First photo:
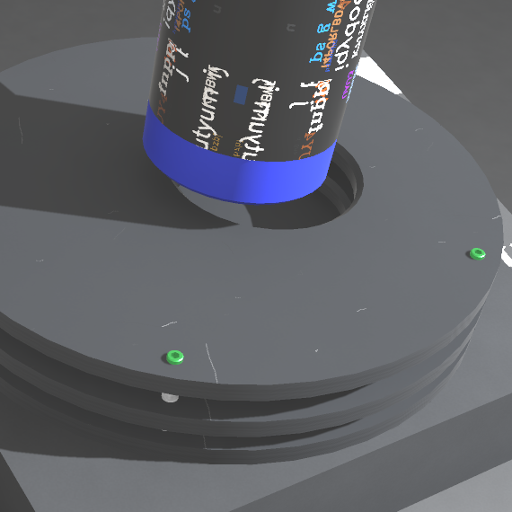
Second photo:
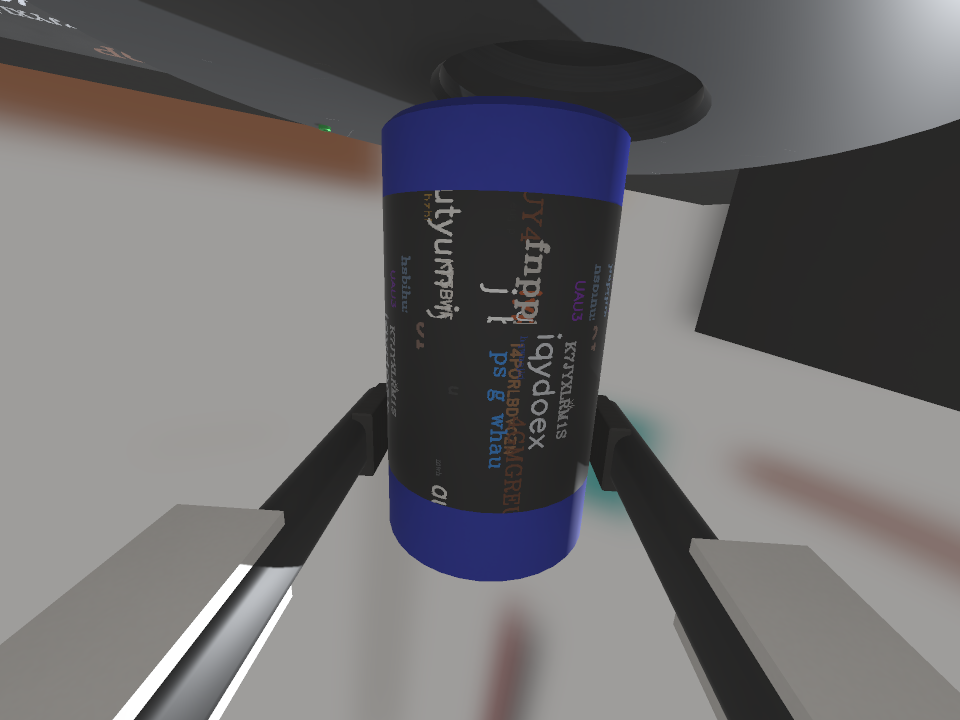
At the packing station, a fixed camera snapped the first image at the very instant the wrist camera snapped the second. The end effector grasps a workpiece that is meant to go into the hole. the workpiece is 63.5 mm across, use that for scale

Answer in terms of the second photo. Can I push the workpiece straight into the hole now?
Not yet. Tilt the workpiece's tail end 5° to the left, pivoting on its leading end. Shift the workpiece 14.1 mm to the right and 2.6 mm further from the camera. Then push it straight in.
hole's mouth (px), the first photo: (264, 168)
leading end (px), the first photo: (234, 155)
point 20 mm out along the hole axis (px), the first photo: (273, 119)
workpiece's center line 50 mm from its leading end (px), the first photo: (265, 15)
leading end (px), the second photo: (504, 136)
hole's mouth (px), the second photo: (563, 107)
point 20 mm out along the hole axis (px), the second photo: (550, 188)
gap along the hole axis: 9.2 mm
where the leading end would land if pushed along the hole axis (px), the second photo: (509, 97)
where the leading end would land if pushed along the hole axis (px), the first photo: (230, 178)

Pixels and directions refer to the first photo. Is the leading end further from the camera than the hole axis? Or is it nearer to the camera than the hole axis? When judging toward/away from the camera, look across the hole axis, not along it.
nearer

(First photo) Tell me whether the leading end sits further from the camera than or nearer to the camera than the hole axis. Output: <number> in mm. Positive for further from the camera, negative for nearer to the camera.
-9.1

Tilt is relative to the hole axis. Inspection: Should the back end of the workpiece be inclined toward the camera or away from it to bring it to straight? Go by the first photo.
The back end should be inclined 4° toward the camera.
